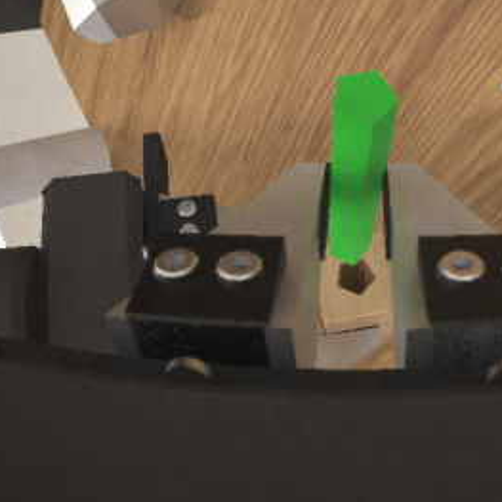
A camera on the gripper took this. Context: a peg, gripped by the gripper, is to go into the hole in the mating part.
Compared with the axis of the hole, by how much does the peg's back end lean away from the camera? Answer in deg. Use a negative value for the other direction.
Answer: -3
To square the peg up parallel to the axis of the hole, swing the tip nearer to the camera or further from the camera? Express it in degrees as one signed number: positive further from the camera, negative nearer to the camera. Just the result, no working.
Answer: -3
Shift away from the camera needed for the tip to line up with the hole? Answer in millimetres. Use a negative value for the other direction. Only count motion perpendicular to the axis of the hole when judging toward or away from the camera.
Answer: -2.5
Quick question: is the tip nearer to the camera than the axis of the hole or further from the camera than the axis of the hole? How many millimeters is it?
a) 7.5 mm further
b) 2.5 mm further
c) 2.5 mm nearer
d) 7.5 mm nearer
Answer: b
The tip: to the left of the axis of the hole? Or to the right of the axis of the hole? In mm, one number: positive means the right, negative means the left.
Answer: -1.4
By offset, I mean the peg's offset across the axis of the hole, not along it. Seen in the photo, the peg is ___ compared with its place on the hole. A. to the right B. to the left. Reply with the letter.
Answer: B
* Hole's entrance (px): (355, 276)
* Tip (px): (348, 245)
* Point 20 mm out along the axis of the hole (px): (353, 249)
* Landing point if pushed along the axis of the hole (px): (350, 268)
